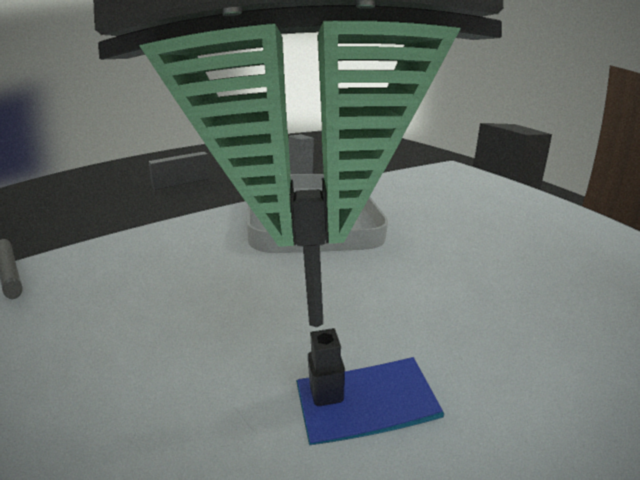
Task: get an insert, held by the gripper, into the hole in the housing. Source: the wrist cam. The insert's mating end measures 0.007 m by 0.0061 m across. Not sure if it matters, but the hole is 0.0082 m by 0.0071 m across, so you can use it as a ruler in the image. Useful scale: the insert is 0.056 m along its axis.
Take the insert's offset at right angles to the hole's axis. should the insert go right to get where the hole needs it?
yes
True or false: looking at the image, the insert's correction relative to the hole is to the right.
True
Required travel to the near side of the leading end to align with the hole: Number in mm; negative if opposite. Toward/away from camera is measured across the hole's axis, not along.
-1.6
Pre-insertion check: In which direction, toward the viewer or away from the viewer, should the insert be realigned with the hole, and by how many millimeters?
Away from the viewer, 1.6 mm
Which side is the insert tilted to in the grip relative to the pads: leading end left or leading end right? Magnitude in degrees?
0°
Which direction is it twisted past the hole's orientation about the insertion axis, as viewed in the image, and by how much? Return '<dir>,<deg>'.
clockwise,8
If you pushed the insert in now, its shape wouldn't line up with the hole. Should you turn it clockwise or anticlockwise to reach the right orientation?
Turn it anticlockwise.
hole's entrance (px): [325, 338]
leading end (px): [316, 322]
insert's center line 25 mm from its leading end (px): [313, 272]
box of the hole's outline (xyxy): [316, 332, 333, 344]
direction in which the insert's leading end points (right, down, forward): [0.04, 0.89, 0.46]
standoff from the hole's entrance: 11.6 mm
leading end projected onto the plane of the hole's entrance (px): [317, 341]
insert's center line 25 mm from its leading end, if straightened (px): [313, 272]
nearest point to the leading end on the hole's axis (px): [324, 319]
